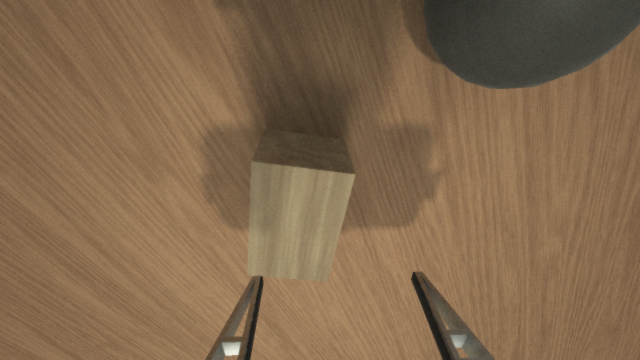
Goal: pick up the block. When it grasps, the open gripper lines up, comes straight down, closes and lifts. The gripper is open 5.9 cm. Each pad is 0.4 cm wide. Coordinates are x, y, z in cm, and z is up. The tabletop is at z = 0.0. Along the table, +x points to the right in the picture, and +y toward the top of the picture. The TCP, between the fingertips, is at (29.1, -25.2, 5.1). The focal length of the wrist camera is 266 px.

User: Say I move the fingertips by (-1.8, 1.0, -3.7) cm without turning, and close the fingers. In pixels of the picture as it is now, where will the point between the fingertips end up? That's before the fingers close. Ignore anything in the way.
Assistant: (295, 202)

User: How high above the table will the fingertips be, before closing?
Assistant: 1.3 cm

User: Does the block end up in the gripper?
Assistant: Yes
